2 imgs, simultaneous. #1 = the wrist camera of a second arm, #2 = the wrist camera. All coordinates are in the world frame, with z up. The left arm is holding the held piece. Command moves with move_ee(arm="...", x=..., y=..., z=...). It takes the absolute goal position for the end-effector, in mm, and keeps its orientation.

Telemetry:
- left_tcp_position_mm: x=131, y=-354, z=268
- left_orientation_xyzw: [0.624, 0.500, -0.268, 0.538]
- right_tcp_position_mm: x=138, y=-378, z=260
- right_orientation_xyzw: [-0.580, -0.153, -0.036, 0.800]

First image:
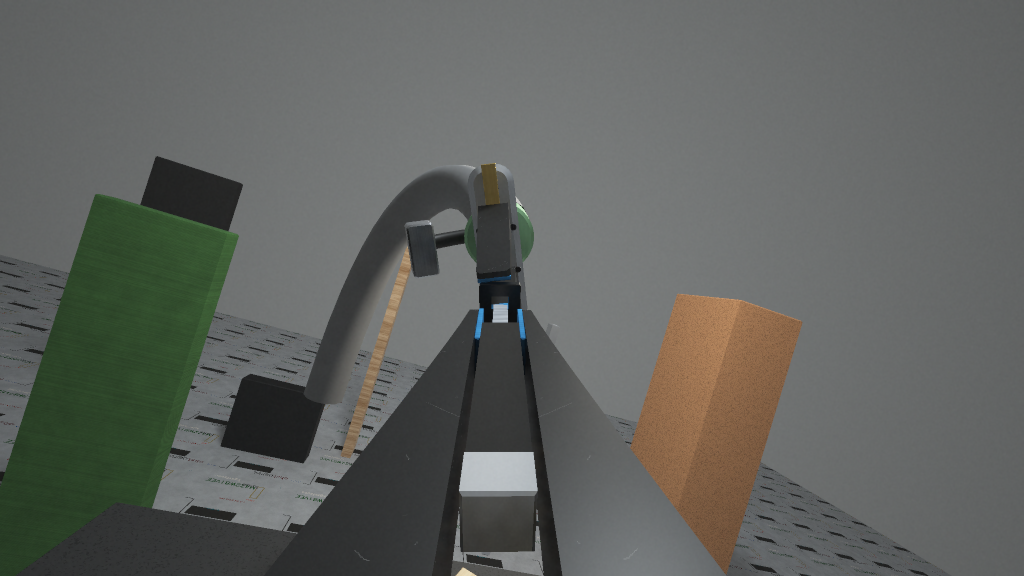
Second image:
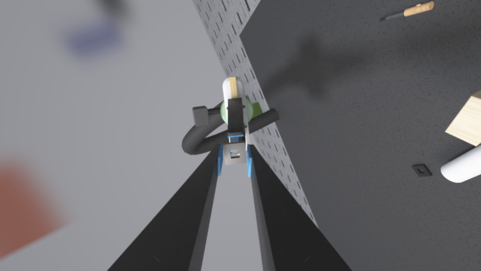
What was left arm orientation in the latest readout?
[0.624, 0.500, -0.268, 0.538]
